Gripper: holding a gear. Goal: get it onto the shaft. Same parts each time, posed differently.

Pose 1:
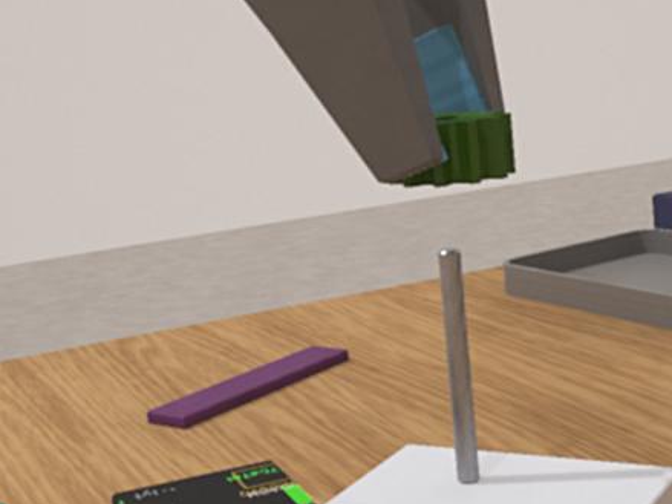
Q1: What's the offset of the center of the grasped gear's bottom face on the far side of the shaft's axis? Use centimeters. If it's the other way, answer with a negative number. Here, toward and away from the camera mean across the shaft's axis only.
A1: -0.12

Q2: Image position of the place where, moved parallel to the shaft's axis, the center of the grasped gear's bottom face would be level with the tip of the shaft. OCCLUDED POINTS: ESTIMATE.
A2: (458, 249)

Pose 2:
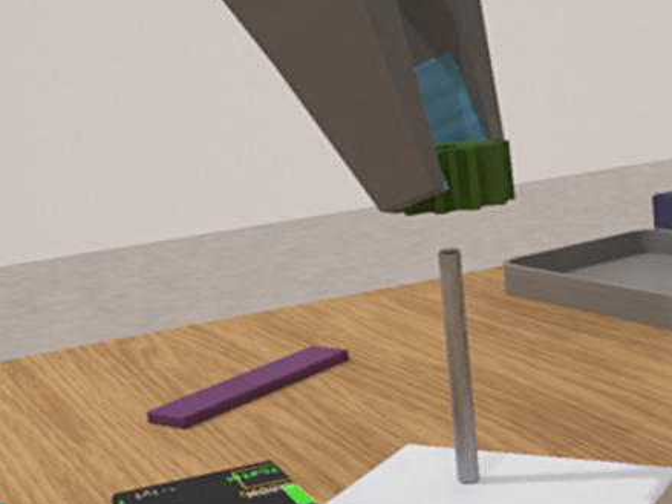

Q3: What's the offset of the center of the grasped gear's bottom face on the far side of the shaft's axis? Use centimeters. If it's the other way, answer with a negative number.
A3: 0.31

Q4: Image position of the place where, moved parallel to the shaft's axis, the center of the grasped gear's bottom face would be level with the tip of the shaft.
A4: (456, 246)

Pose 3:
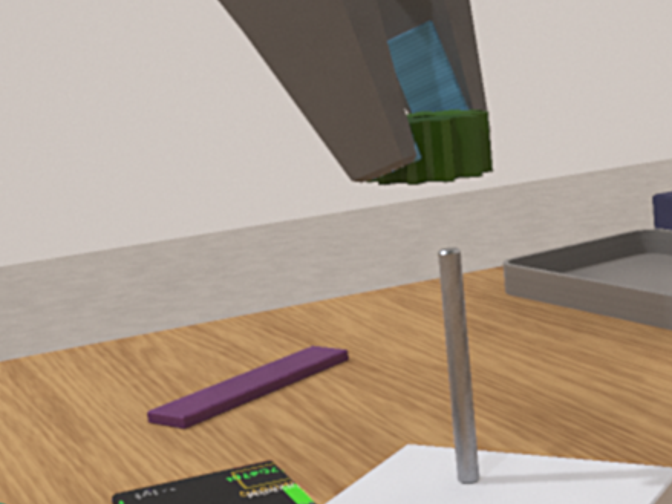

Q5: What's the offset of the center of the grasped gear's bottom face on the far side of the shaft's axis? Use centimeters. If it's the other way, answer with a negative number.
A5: -0.21

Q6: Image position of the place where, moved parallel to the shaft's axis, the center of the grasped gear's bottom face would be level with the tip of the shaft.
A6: (435, 251)
